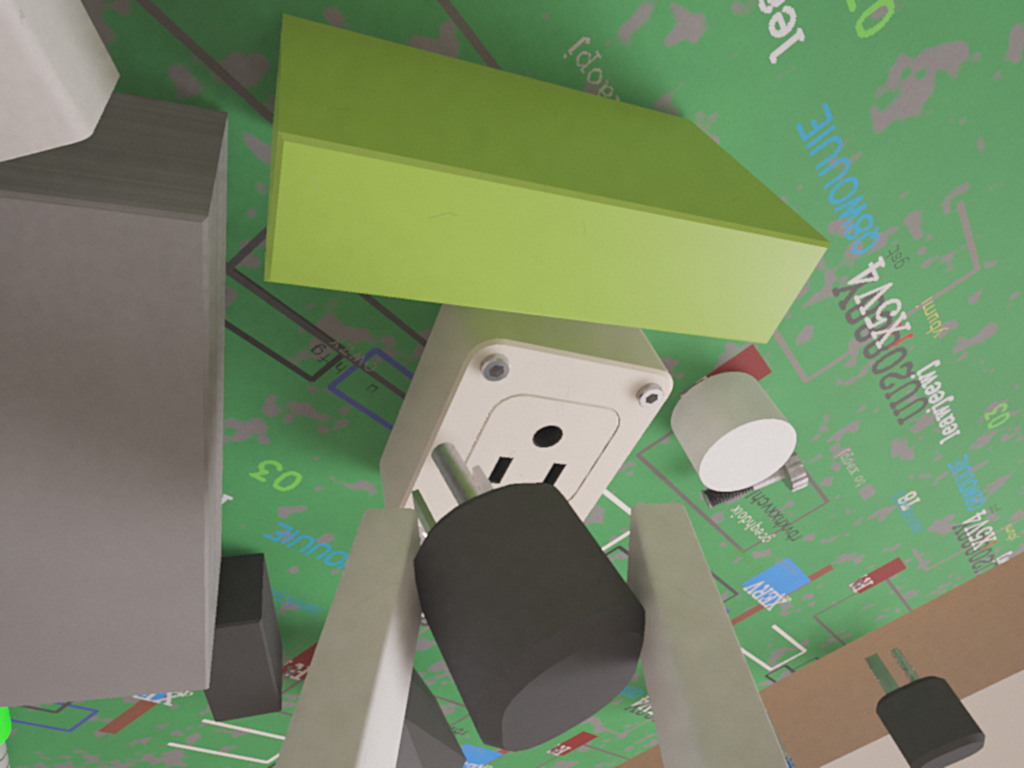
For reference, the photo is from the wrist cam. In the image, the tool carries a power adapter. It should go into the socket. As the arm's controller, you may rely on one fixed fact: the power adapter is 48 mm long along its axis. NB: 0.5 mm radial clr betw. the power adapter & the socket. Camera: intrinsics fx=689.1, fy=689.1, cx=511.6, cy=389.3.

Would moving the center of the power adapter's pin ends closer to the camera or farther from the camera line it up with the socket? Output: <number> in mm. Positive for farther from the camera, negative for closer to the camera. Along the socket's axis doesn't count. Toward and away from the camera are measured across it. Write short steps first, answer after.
Tip at (444, 470), socket at (536, 456)
Gap along the axis ≈ 5.6 mm
Pushed straight in, it lands at (439, 449)
Its miss has a component of 34.3 px closer to the camera
Scale that way ≈ 3.31 px/mm
Offset = 34.3 / 3.31 = 10.4 mm
So: +10.4
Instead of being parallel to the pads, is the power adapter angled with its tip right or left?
Left
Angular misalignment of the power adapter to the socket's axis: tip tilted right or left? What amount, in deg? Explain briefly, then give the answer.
Tip at (444, 470)
30 mm back along its center line: (517, 597)
If it were straight, that would be at (474, 608)
The difference has a component of 43.9 px right
At about 6.23 px/mm, that's 43.9 / 6.23 = 7.0 mm
Its back end leans asin(7.0 / 30) = 13° that way, so its tip points left
So: 13° left
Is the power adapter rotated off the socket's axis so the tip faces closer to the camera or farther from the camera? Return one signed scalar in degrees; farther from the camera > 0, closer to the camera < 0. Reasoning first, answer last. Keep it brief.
If it were straight, the power adapter would be seen about 48° from end-on
It's seen about 53° from end-on
Its back end leans 53 - 48 = 5° farther from the camera, so its tip points closer to the camera
So: -5
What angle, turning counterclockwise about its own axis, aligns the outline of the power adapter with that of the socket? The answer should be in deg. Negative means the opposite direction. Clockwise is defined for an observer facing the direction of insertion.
-24
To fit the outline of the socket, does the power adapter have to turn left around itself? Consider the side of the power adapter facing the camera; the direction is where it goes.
No
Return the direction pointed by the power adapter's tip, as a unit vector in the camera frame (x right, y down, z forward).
[-0.46, -0.62, 0.64]
